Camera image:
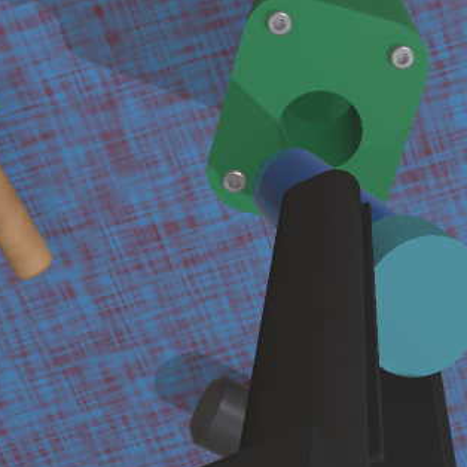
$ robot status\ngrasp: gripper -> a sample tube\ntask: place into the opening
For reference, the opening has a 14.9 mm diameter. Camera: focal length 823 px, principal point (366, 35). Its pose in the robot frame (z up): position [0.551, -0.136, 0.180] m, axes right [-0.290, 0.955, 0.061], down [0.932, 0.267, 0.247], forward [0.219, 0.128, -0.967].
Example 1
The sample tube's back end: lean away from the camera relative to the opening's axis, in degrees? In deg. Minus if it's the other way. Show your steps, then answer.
Tip at (289, 185)
50 mm back along its center line: (407, 290)
If it were straight, that would be at (276, 370)
The difference has a component of 64.3 px closer to the camera
At about 7.63 px/mm, that's 64.3 / 7.63 = 8.4 mm
Its back end leans asin(8.4 / 50) = 10° that way, so its tip points farther from the camera
So: -10
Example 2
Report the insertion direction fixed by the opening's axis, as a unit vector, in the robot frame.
[0.00, 0.00, -1.00]
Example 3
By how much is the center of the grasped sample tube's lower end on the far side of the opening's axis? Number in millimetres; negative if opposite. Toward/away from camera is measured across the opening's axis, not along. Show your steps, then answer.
Tip at (289, 185), opening at (320, 131)
Gap along the axis ≈ 3.8 mm
Pushed straight in, it lands at (289, 176)
Its miss has a component of 45.6 px farther from the camera
Scale that way ≈ 5.29 px/mm
Offset = 45.6 / 5.29 = 8.6 mm
So: 8.6
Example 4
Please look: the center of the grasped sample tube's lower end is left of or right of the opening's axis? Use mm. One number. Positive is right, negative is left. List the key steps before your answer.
Tip at (289, 185), opening at (320, 131)
Gap along the axis ≈ 3.8 mm
Pushed straight in, it lands at (289, 176)
Its miss has a component of 29.2 px left
Scale that way ≈ 5.68 px/mm
Offset = 29.2 / 5.68 = 5.1 mm
So: -5.1
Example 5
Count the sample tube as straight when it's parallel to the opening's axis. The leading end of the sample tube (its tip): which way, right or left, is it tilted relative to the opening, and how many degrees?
Left, 17°
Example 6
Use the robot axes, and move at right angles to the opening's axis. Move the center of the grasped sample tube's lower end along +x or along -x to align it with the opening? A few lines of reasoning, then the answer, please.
Move right ≈ 5.2 mm, along [-0.25, 0.97, 0.00]
Move farther from the camera ≈ -8.6 mm, along [0.97, 0.25, 0.00]
x: 5.2 × -0.25 + -8.6 × 0.97 = -9.6 mm
So: -x
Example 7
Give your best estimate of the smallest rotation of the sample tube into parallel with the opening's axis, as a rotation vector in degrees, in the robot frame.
[15, 14, 0]
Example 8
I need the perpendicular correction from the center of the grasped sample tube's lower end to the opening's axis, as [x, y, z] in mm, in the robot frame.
[-9.6, 2.9, 0.0]
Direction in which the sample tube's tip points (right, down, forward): [-0.36, -0.08, 0.93]
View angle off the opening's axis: 21°
